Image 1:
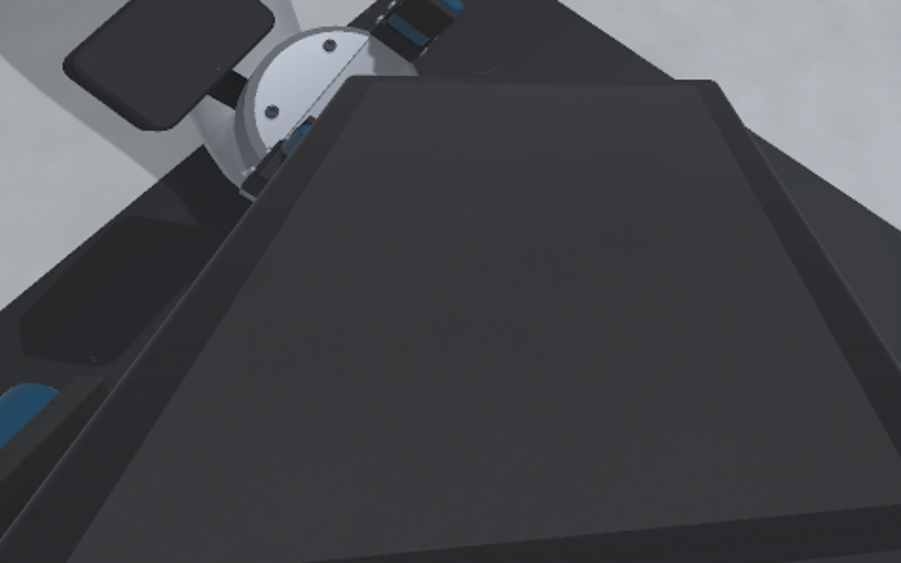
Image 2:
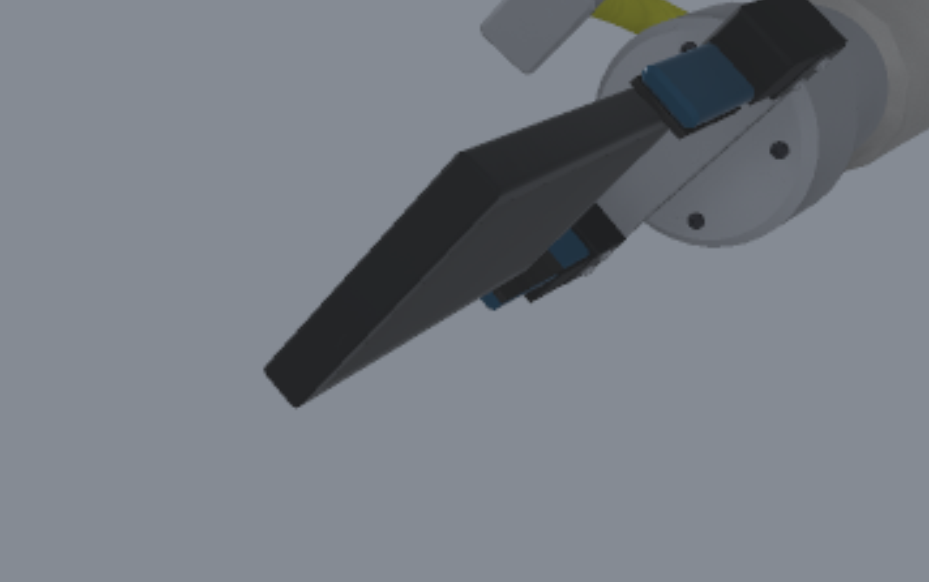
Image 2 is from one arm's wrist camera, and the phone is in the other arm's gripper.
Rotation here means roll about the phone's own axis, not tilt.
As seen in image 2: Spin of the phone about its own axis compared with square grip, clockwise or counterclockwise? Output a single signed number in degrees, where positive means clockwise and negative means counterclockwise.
-2.4
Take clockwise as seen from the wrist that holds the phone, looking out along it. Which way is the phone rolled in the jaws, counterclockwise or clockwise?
clockwise
